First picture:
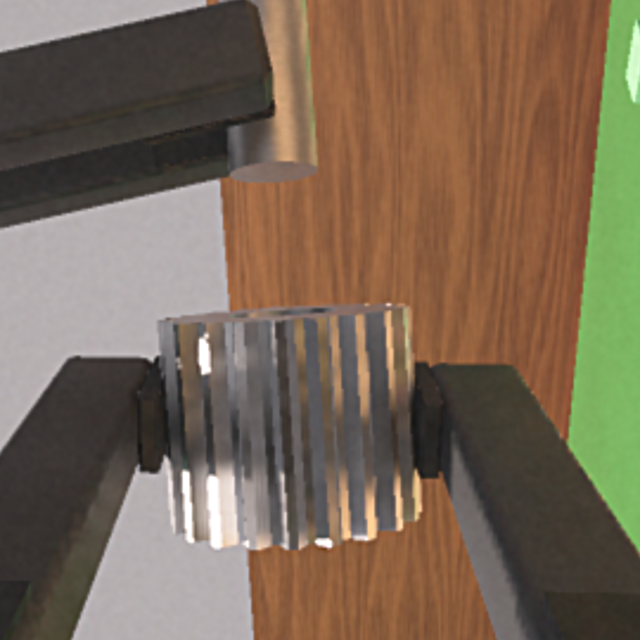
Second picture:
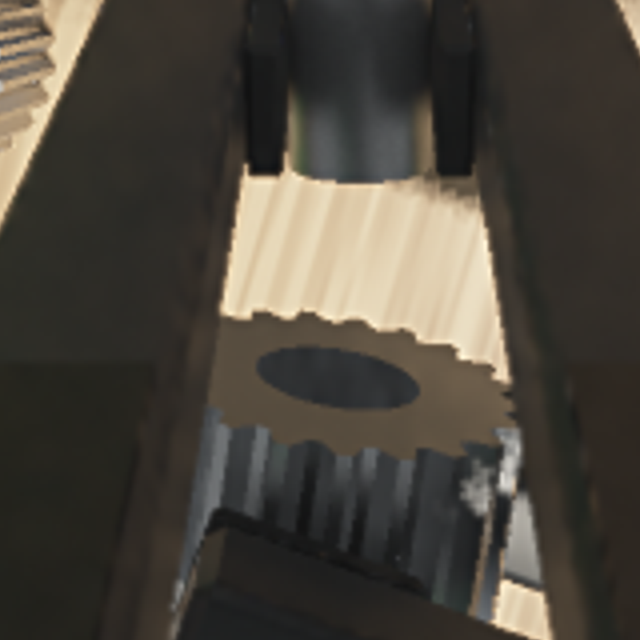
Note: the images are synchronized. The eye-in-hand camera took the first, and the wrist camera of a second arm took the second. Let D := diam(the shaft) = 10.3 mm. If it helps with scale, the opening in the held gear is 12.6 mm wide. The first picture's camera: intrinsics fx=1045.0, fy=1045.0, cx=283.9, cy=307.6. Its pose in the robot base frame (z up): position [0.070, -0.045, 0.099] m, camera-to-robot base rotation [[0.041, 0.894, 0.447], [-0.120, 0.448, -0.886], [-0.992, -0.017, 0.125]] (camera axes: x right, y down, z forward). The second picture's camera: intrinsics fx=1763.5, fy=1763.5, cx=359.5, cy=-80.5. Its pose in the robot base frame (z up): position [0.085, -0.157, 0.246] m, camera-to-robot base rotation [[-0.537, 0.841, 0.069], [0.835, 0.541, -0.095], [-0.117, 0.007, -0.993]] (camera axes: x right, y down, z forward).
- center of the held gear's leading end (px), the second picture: (338, 377)
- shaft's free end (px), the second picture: (360, 166)
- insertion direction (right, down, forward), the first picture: [-0.07, -0.99, 0.10]
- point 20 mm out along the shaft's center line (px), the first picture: (285, 343)

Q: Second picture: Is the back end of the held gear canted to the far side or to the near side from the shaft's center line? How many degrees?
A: 0.3° to the near side

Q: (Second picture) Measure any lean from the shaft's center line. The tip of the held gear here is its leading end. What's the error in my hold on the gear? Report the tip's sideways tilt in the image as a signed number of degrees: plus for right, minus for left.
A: 8.8°

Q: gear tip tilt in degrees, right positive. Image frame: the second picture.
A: 8.8
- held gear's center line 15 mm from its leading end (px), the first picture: (291, 440)
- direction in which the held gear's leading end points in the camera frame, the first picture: [-0.06, -1.00, -0.05]
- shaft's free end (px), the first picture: (273, 172)
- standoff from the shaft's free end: 16 mm
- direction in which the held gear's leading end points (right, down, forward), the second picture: [0.15, -0.98, -0.10]
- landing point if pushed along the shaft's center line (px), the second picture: (337, 166)
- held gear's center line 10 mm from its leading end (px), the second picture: (318, 502)
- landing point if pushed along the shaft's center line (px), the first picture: (274, 175)

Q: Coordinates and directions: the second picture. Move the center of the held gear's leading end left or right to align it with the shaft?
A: right

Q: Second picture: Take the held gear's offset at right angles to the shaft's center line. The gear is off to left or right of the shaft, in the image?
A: Left
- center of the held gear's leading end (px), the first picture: (283, 312)
